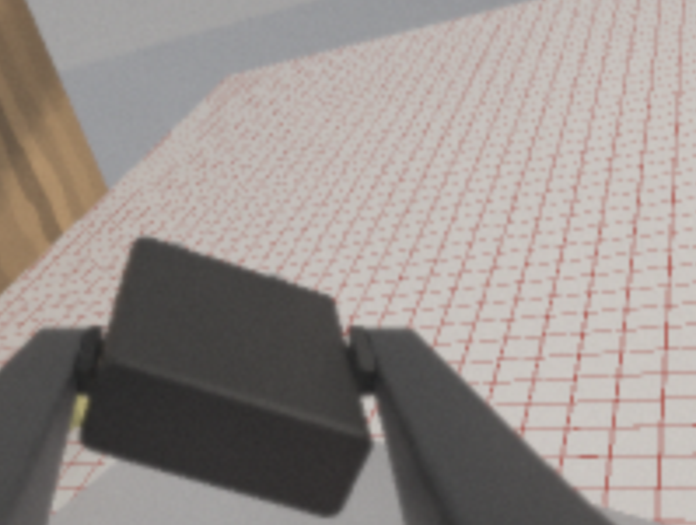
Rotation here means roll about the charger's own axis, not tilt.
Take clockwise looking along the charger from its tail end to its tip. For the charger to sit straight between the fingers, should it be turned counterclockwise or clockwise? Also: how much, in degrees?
counterclockwise, 19°
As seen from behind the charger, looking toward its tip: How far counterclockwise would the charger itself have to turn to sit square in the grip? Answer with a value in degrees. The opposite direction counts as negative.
19
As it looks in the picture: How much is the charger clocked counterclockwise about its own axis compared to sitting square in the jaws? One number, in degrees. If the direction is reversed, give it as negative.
-19
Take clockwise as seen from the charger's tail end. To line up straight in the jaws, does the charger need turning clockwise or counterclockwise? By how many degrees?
counterclockwise, 19°
